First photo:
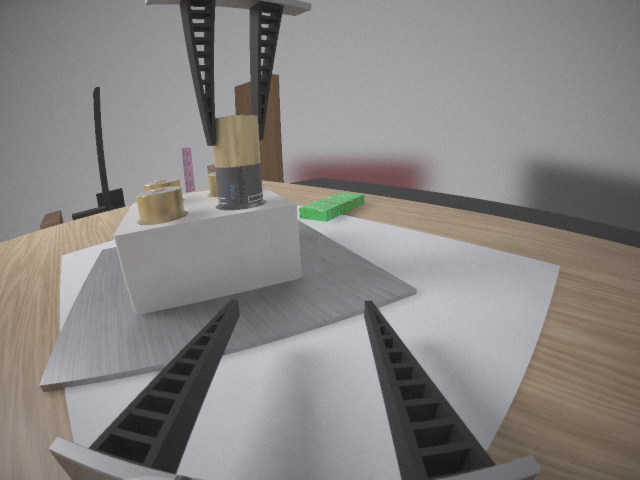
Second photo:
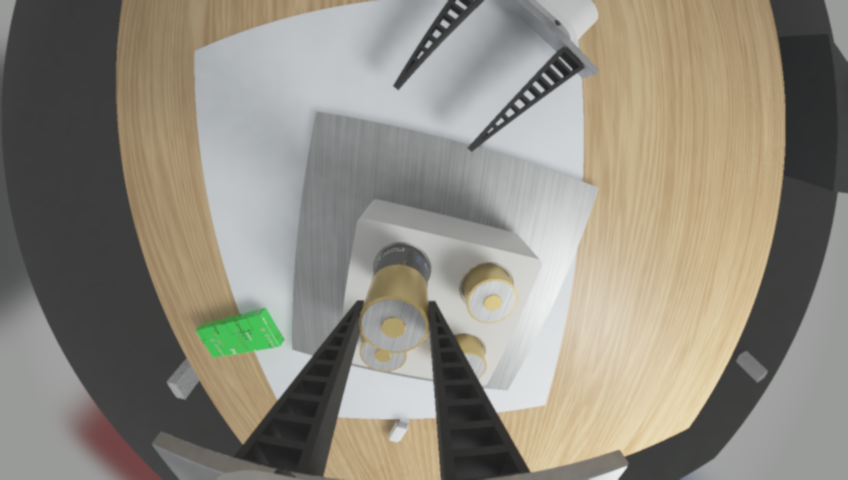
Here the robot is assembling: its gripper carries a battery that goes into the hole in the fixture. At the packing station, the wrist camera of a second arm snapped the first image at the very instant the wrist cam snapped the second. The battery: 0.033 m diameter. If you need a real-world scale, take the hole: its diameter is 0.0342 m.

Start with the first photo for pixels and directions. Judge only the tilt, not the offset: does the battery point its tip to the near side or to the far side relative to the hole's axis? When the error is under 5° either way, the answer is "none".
none

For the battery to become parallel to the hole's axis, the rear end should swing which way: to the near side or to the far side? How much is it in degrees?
0.0°
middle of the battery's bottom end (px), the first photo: (240, 201)
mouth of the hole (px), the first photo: (241, 203)
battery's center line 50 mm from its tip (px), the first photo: (235, 132)
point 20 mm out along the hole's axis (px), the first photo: (238, 176)
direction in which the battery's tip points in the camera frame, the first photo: [0.03, 0.94, 0.33]
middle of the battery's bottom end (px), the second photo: (401, 270)
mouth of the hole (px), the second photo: (402, 269)
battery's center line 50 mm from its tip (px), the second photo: (395, 313)
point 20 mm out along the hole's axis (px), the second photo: (399, 283)
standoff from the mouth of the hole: 2.1 mm
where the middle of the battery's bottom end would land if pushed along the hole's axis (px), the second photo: (402, 269)
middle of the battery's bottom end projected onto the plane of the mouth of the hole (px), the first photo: (241, 203)

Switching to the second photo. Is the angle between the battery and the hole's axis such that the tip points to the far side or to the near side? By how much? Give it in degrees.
0.0°
